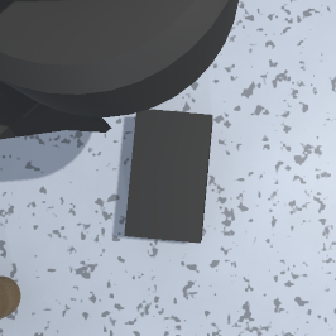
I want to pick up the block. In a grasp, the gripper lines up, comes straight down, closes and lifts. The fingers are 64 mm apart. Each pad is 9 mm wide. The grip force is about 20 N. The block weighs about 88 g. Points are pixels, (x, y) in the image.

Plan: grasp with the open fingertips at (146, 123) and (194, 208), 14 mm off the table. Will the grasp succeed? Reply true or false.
false
